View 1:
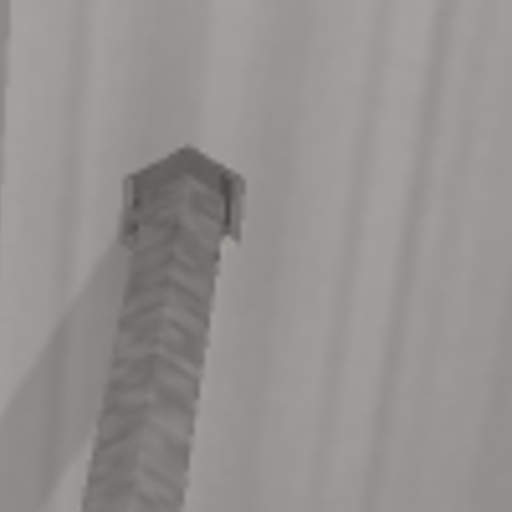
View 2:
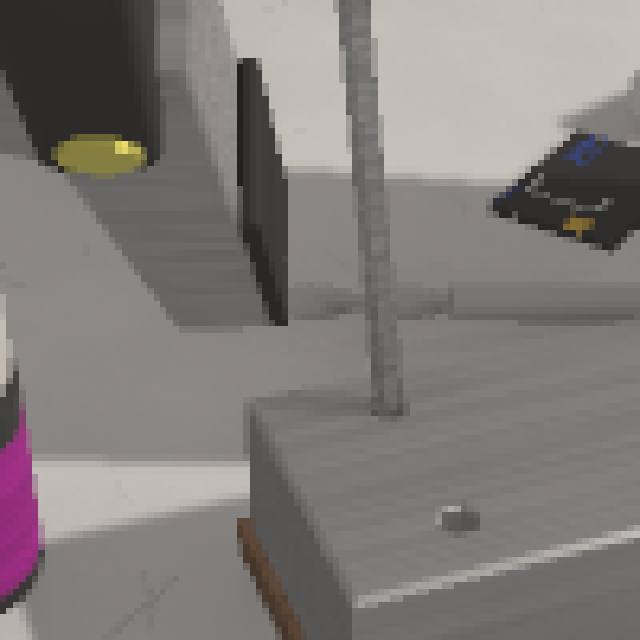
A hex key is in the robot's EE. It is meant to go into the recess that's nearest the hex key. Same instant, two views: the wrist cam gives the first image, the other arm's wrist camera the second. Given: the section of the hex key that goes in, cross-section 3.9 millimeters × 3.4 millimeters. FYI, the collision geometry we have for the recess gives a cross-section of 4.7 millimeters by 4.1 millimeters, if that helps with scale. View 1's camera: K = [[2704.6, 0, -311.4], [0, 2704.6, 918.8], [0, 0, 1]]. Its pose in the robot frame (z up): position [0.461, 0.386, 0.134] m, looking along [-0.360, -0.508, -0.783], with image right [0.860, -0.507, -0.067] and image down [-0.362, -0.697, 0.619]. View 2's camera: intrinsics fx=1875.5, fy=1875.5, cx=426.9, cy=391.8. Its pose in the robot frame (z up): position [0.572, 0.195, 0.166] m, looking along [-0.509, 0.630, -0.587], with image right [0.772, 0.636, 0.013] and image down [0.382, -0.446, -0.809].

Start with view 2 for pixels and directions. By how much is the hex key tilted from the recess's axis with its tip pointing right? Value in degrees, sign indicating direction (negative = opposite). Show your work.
Tip at (389, 404)
30 mm back along its center line: (369, 182)
If it were straight, that would be at (389, 196)
The difference has a component of 20.4 px left
At about 8.56 px/mm, that's 20.4 / 8.56 = 2.4 mm
Its tail end leans asin(2.4 / 30) = 5° that way, so its tip points right
Answer: 5
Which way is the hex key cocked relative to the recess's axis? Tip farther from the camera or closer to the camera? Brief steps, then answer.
If it were straight, the hex key would be seen about 54° from end-on
It's seen about 61° from end-on
Its tail end leans 61 - 54 = 7° farther from the camera, so its tip points closer to the camera
Answer: Closer
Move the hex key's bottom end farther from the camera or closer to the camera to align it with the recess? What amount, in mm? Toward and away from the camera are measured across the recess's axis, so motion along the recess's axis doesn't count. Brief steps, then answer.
View 2: tip at (389, 404), recess at (389, 407)
View 1: tip at (183, 215), recess at (182, 212)
Let g be the gap along the axis, d the offset away from view 2's camera, and s the offset to the right in view 2
s ≈ 0.0 mm
In view 2 it looks 0.3 mm out along the axis: 0.8 g + 0.59 d = 0.3
In view 1 it looks 0.2 mm out along the axis: 0.41 g - 0.52 d - 0.75 s = 0.2
Solving: g = 0.4 mm, d = -0.1 mm
Answer: 0.1 mm farther
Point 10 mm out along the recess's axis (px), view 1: (201, 319)
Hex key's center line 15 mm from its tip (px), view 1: (152, 392)
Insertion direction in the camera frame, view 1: [0.07, -0.62, 0.78]
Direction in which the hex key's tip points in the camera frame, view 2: [0.07, 0.87, 0.48]
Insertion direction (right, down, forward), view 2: [-0.01, 0.81, 0.59]
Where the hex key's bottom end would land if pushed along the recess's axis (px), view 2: (389, 407)
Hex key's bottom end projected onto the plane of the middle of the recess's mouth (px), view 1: (182, 212)
